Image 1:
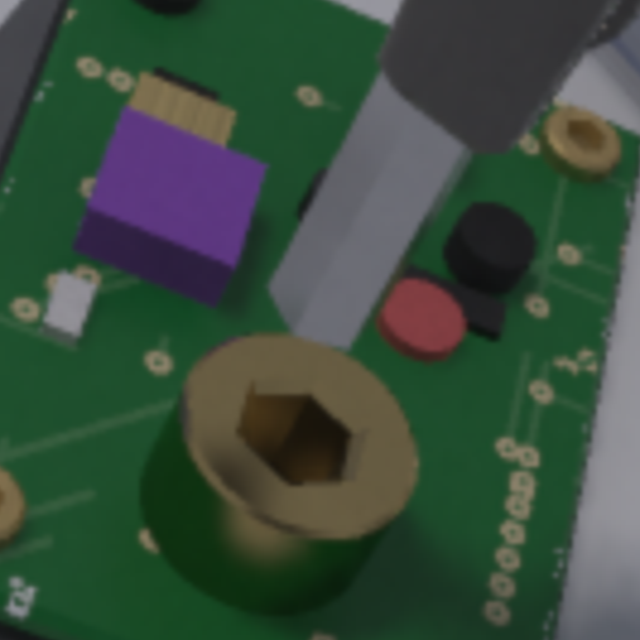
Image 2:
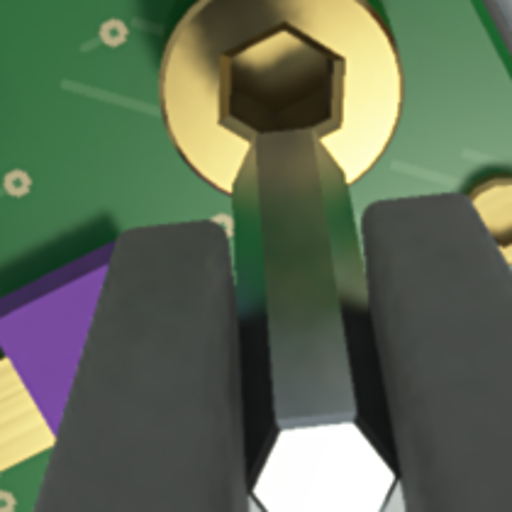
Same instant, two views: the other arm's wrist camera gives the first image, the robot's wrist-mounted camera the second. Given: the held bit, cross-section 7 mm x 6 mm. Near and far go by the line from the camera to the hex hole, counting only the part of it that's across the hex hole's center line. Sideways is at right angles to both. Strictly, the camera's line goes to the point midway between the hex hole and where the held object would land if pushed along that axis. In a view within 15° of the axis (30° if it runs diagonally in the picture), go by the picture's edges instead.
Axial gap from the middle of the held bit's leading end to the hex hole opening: 0.0094 m
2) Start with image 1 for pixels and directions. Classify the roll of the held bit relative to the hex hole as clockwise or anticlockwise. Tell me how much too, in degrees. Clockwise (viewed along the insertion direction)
21.2° clockwise
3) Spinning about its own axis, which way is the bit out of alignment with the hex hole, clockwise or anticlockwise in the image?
It's out clockwise.
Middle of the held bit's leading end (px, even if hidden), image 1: (320, 308)
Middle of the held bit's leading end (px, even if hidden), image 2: (288, 176)
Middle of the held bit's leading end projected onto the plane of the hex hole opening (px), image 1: (269, 400)
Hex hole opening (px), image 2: (281, 91)
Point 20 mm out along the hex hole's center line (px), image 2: (292, 183)
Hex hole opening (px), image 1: (302, 430)
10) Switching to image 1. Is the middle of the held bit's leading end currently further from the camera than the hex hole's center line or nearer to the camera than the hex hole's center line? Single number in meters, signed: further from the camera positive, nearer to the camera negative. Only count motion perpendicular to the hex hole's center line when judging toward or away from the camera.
+0.0007
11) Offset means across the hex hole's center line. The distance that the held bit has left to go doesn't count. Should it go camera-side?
Yes.
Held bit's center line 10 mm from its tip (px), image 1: (379, 200)
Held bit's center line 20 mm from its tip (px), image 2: (301, 287)
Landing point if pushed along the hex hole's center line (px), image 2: (283, 133)
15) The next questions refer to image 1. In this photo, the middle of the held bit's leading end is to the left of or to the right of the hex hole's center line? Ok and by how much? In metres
0.0027 m left
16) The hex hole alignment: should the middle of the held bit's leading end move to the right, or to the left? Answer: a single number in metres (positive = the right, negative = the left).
+0.0027
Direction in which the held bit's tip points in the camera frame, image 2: [0.02, -0.25, 0.97]
